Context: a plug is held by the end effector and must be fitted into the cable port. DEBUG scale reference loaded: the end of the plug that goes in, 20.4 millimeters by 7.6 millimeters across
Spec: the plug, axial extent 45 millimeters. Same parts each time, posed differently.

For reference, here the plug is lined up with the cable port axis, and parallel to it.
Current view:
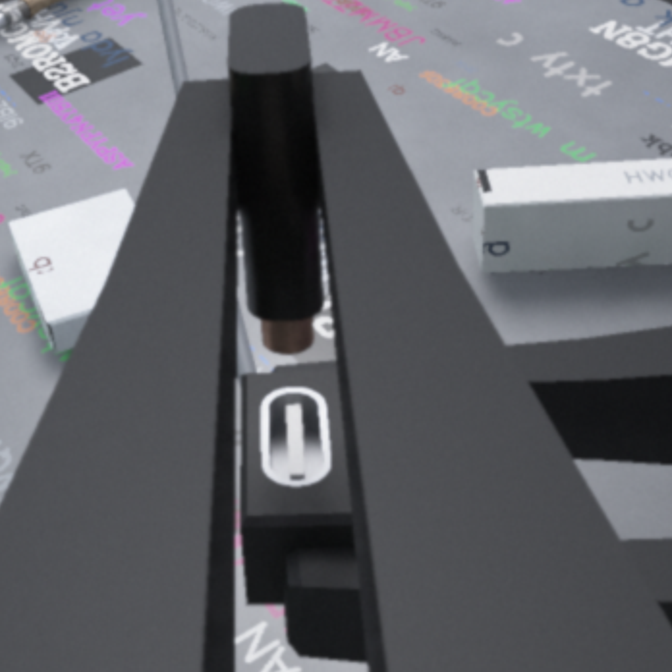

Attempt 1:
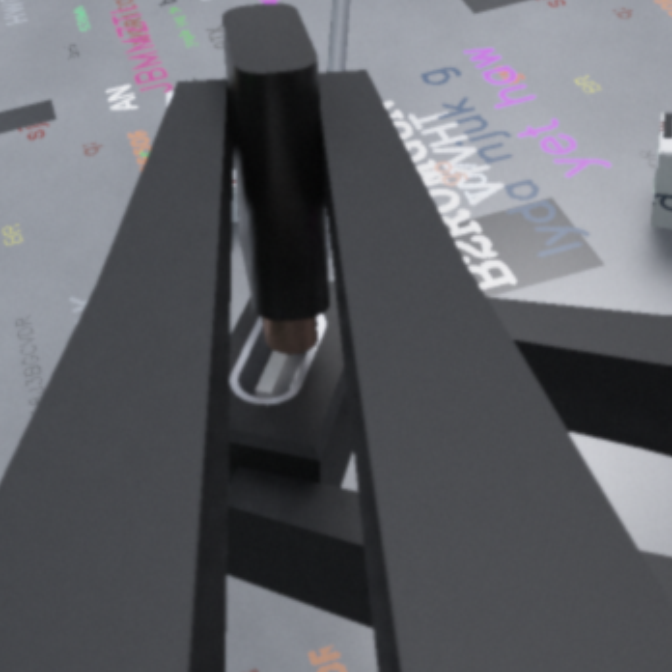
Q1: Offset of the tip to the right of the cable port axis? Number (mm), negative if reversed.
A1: 1
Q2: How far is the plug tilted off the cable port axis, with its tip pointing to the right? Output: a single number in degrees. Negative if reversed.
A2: 1
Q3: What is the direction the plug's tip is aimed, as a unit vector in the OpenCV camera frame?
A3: [0.10, 0.92, 0.39]

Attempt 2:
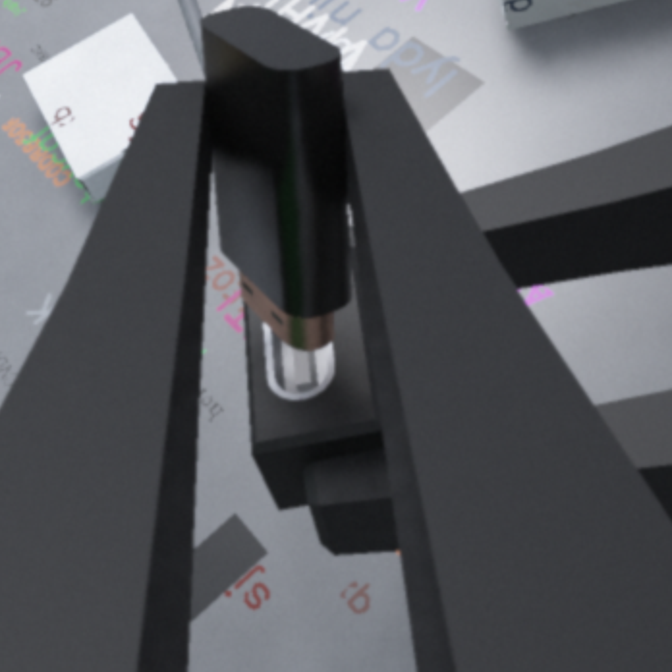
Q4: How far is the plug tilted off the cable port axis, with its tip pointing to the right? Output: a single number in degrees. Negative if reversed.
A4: -15
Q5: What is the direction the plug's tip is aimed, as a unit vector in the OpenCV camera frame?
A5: [0.10, 0.92, 0.39]

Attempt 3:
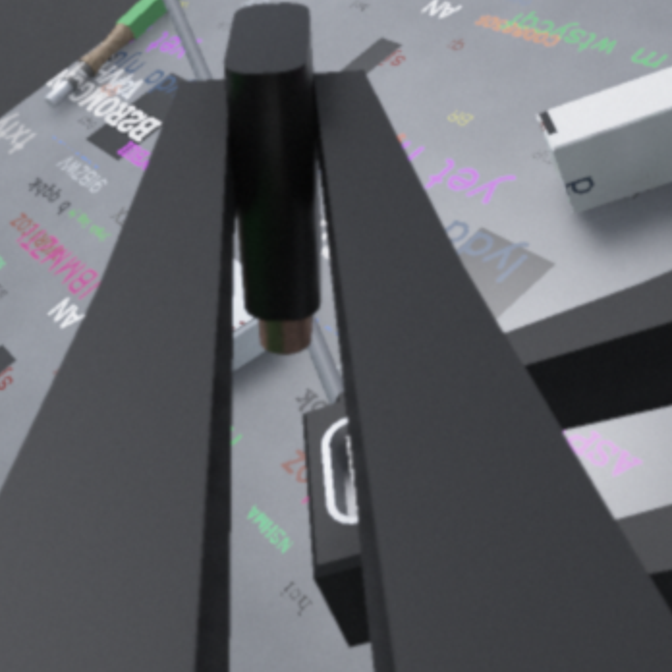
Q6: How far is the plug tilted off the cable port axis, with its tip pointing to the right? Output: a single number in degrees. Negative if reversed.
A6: -18
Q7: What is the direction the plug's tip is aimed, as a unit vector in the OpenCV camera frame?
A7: [0.10, 0.92, 0.39]

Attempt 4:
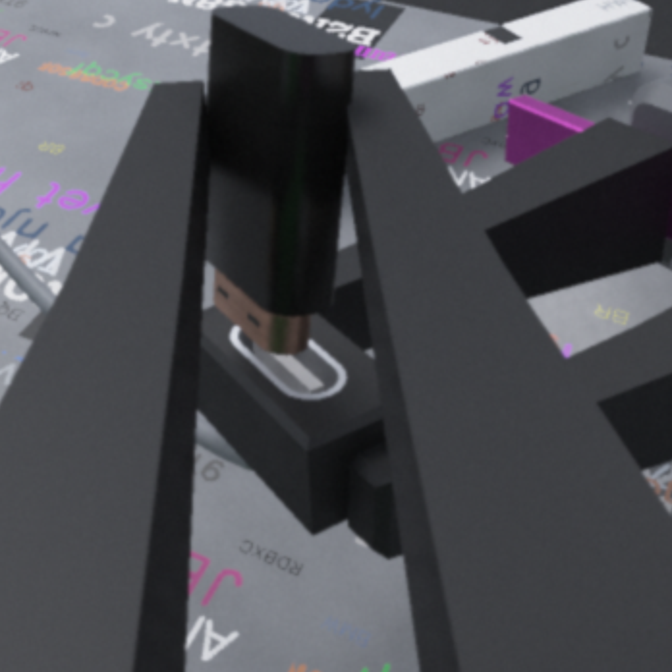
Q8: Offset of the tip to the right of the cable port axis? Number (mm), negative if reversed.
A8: -4
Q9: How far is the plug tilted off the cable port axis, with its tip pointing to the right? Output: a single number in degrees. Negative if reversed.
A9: -8
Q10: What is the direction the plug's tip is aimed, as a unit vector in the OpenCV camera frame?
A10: [-0.04, 0.95, 0.30]

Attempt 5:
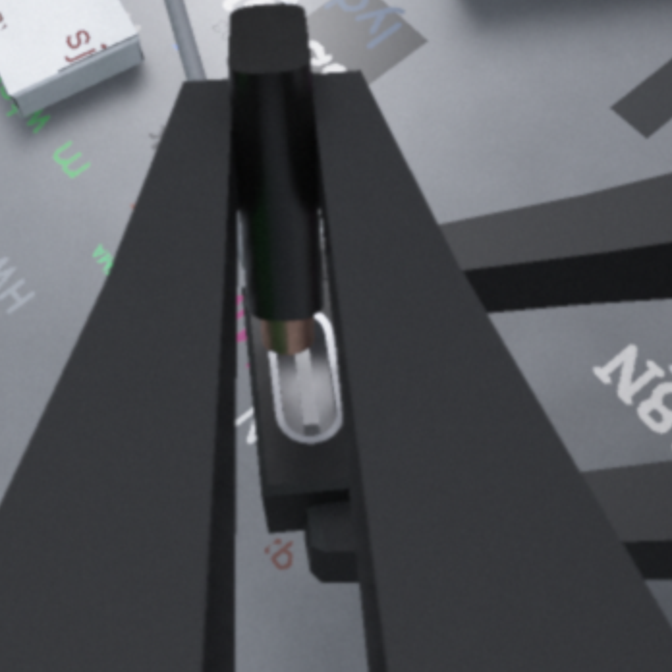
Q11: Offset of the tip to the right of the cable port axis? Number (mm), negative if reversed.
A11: -2
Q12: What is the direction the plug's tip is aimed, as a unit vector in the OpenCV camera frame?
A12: [0.10, 0.92, 0.39]

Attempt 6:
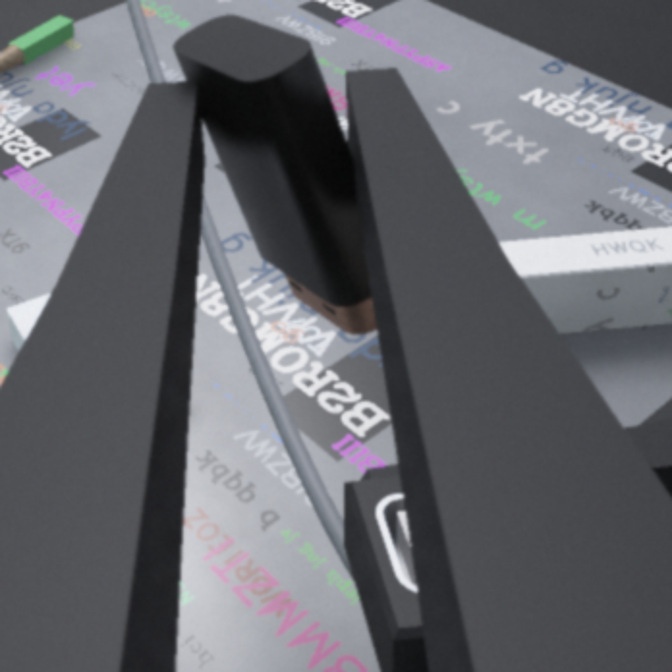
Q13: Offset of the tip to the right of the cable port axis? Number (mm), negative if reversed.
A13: -13
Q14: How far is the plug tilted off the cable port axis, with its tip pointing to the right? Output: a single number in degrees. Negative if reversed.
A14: 17
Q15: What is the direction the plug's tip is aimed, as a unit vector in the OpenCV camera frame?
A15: [0.36, 0.84, 0.40]

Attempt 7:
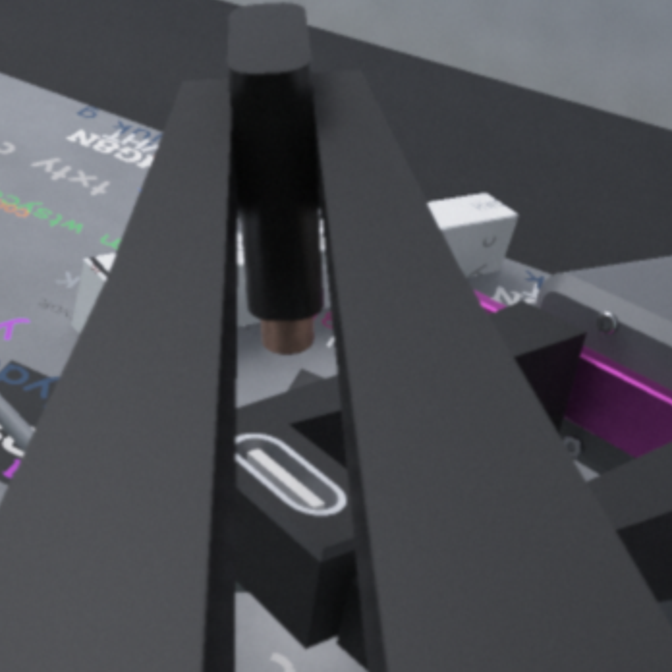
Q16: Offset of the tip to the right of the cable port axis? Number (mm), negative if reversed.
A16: -3
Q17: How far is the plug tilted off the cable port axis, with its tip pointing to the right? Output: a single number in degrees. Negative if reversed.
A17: 10
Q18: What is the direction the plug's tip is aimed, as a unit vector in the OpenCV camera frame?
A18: [0.10, 0.92, 0.39]
